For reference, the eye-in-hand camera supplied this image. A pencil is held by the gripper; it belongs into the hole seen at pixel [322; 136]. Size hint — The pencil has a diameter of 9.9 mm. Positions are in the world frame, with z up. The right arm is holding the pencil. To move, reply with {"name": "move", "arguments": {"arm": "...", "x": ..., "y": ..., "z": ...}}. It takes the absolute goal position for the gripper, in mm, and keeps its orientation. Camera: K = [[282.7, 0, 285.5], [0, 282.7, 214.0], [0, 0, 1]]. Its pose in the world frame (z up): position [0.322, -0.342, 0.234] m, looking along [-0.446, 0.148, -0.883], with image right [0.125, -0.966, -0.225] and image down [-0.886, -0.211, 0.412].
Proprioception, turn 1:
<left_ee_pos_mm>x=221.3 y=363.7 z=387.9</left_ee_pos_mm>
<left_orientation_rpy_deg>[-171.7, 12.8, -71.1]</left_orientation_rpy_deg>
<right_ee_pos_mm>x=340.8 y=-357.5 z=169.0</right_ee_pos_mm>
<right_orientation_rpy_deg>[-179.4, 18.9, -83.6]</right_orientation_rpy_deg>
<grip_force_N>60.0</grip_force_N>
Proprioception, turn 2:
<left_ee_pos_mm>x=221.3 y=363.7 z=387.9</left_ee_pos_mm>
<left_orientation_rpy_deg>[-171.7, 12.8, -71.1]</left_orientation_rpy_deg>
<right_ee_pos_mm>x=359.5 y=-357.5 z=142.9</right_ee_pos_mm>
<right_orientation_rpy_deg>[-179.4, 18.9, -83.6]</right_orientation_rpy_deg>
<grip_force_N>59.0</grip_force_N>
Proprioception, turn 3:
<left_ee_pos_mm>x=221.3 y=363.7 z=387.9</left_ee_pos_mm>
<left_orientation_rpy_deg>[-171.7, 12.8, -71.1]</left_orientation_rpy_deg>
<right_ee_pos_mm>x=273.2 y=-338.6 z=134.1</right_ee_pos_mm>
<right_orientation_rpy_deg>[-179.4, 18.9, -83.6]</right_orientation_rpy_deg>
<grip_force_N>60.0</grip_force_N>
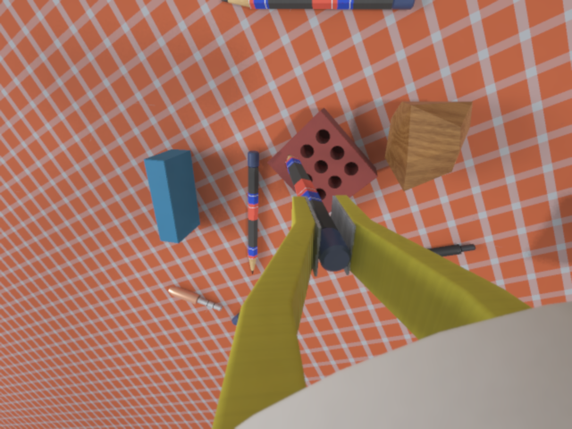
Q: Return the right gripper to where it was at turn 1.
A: {"name": "move", "arguments": {"arm": "right", "x": 340.8, "y": -357.5, "z": 169.0}}

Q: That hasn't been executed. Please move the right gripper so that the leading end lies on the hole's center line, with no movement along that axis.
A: {"name": "move", "arguments": {"arm": "right", "x": 287.6, "y": -358.9, "z": 134.1}}
